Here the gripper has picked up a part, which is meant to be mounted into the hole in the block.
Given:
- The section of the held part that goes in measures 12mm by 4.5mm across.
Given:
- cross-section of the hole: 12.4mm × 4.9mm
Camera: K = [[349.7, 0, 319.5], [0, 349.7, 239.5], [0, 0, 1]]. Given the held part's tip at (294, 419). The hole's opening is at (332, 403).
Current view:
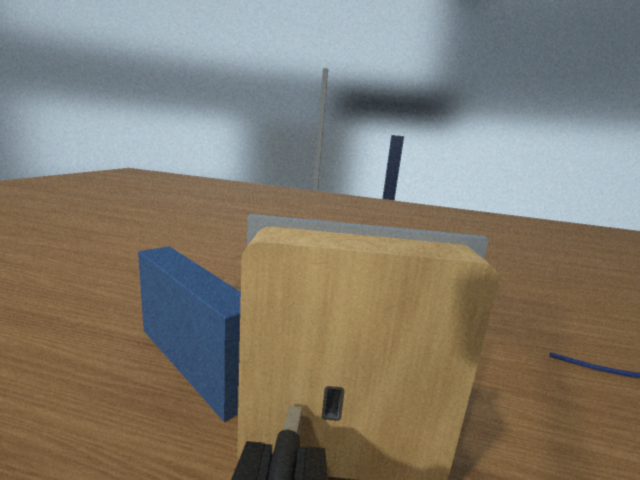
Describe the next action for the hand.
Swing the part's back end 3° right and 3° toward the camera, pivoting on its tip. Move the part 13 mm right and 6 mm toward the camera. Then push it straight in.
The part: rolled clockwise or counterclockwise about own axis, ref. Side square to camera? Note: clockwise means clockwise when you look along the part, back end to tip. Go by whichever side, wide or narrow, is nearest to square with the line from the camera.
Counterclockwise
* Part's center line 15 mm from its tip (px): (286, 458)
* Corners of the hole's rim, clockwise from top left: (327, 388), (341, 389), (338, 418), (324, 417)
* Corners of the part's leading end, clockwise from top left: (289, 404), (301, 406), (300, 432), (287, 431)
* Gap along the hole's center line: 2 mm
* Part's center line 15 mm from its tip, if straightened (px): (289, 457)
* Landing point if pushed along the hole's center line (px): (295, 414)
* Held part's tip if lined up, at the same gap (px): (332, 408)
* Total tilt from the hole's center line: 5°
